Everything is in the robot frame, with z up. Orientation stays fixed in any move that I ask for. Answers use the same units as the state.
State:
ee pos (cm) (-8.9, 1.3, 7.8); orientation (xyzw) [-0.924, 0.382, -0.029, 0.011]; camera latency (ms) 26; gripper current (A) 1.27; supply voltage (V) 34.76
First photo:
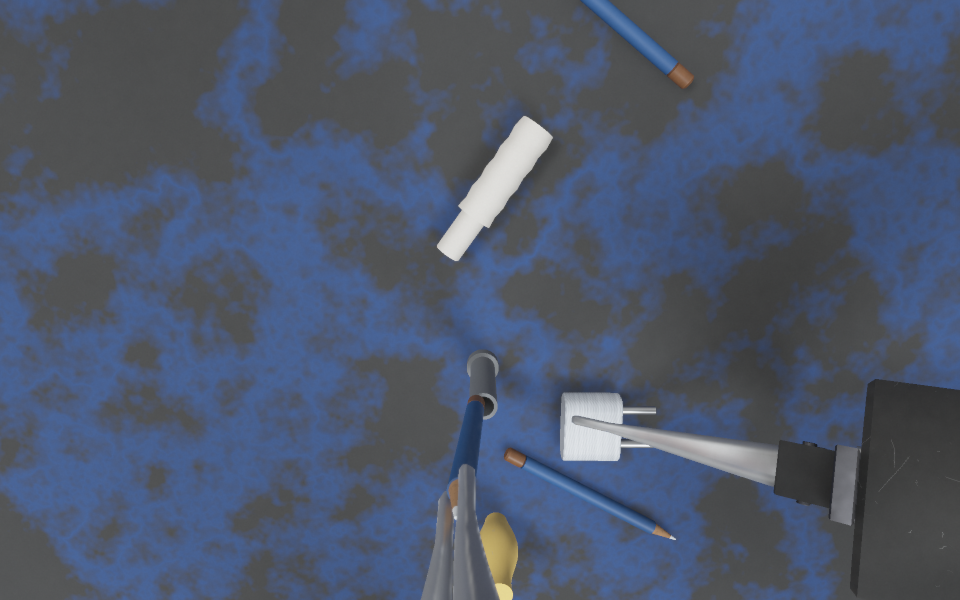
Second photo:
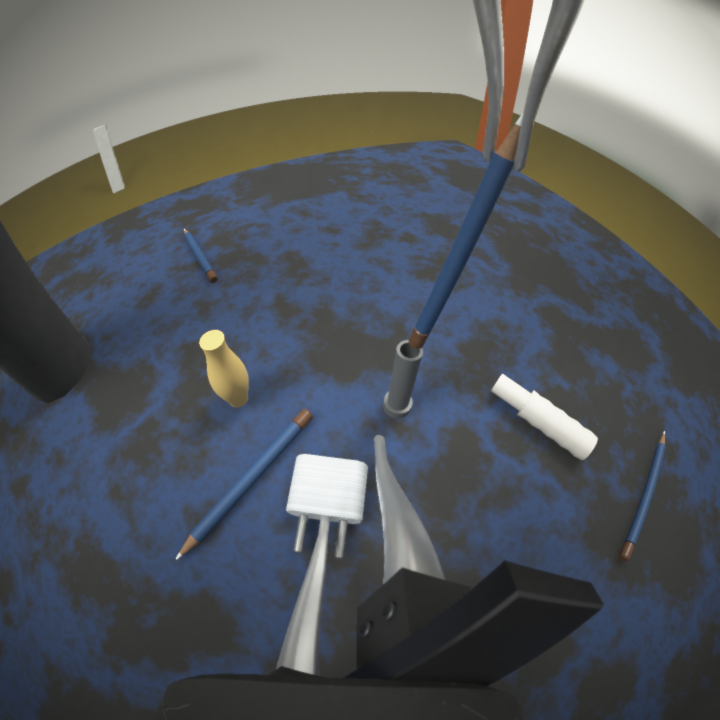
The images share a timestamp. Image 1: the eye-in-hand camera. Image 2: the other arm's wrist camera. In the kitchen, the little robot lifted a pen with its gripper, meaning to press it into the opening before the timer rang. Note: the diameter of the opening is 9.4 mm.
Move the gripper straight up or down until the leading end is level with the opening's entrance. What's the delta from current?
(0.0, 0.0, -0.1)
